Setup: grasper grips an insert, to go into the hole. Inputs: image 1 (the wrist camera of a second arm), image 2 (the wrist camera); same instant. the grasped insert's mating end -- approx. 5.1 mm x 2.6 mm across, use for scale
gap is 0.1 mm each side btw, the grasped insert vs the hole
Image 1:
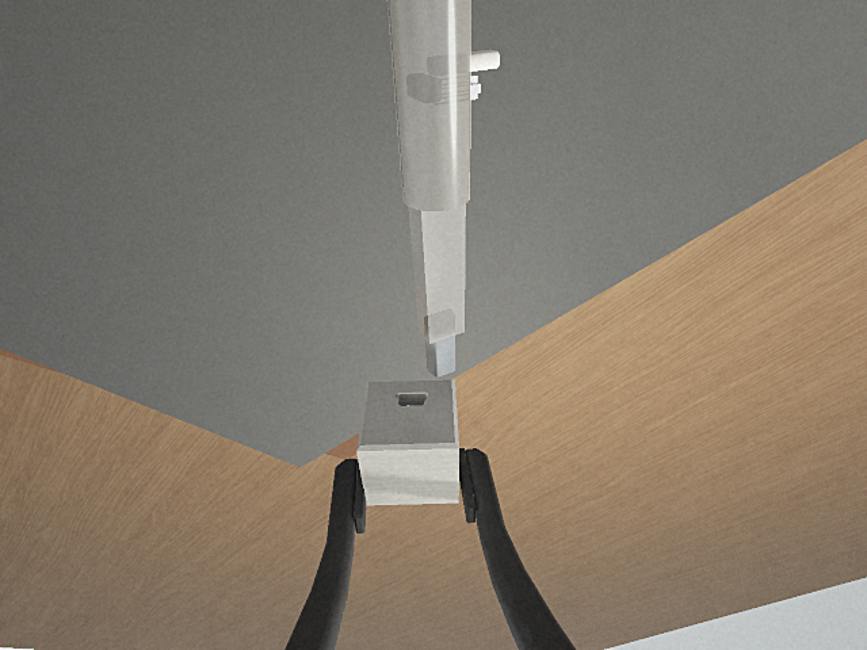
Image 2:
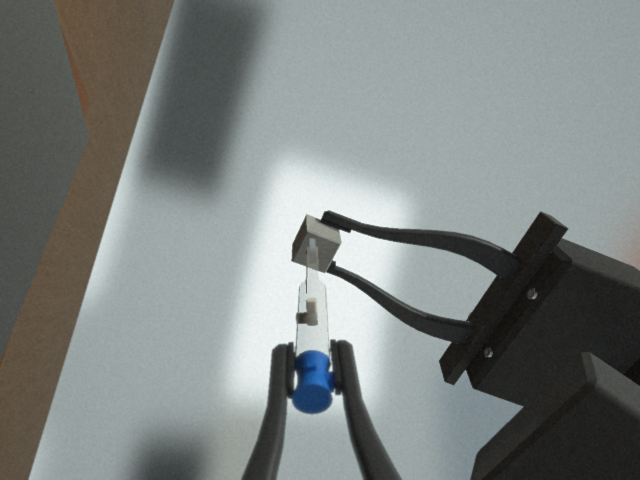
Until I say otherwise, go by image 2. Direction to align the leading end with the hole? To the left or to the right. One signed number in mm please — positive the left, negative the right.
0.9

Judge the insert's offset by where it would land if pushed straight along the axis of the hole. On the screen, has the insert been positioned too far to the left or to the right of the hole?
It has been positioned too far to the right.

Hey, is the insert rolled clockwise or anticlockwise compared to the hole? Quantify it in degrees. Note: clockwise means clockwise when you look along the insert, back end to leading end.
26° anticlockwise

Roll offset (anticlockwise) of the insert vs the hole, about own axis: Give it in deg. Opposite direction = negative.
26

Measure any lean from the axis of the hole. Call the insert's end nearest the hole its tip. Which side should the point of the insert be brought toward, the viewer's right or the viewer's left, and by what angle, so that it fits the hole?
The viewer's left, 2°

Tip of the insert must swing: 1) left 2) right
1

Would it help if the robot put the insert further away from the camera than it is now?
Yes

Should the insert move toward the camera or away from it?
away
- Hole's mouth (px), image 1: (411, 399)
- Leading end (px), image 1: (443, 370)
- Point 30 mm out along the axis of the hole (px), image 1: (400, 248)
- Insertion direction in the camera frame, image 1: [0.02, 0.79, 0.62]
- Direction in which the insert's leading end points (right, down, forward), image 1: [0.03, 0.80, 0.60]
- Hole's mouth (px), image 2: (310, 250)
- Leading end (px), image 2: (312, 243)
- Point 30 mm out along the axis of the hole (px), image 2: (312, 293)
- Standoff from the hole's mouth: 5.1 mm
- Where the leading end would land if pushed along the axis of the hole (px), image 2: (312, 237)
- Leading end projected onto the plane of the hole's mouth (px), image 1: (443, 390)
